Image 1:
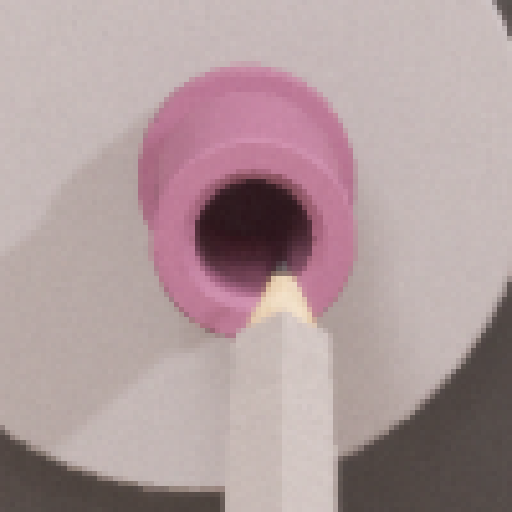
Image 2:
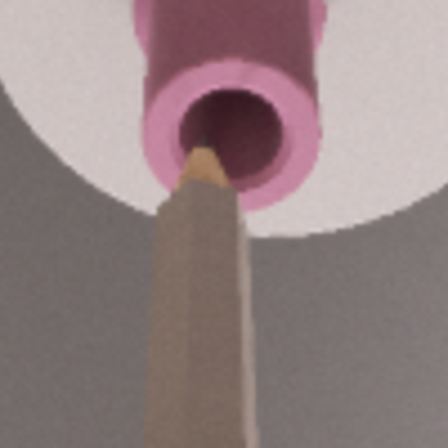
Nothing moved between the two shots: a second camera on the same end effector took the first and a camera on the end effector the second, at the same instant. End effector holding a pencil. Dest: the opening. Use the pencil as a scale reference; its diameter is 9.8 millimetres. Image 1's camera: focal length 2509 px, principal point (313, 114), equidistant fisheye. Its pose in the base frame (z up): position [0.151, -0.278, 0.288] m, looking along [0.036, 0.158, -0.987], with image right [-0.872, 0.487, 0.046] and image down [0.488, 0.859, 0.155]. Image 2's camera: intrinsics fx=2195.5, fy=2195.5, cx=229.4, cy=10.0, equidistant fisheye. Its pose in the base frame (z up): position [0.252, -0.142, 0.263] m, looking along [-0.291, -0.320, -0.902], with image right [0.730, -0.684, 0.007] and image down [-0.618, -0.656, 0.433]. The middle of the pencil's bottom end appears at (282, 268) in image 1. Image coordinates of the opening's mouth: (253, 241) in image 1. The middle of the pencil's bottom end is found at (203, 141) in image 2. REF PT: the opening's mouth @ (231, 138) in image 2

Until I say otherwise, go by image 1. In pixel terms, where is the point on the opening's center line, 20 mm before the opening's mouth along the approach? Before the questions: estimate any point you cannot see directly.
(258, 286)
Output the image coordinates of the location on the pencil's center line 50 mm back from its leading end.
(280, 490)
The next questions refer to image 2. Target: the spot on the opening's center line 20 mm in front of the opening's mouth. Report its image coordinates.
(232, 230)
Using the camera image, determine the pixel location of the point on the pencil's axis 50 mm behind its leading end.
(201, 334)
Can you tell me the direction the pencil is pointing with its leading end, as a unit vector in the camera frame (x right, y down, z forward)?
[-0.01, -0.29, 0.96]
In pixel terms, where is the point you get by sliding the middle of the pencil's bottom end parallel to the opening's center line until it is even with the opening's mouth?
(203, 127)
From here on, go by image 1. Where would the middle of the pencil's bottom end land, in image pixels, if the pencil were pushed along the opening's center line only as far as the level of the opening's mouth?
(281, 262)
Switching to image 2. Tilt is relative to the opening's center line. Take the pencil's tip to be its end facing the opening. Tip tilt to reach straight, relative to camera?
8° toward the camera.
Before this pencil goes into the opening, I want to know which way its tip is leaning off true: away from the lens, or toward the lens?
Away from the lens
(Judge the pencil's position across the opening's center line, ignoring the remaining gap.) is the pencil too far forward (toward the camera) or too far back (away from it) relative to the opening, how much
too far forward, 1 mm
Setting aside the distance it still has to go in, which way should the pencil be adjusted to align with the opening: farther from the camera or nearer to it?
Farther
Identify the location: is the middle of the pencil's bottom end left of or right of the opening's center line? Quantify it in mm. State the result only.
left, 3 mm
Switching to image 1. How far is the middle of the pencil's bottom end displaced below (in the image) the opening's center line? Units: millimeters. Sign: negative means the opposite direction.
2
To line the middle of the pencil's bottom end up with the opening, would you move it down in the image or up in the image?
up
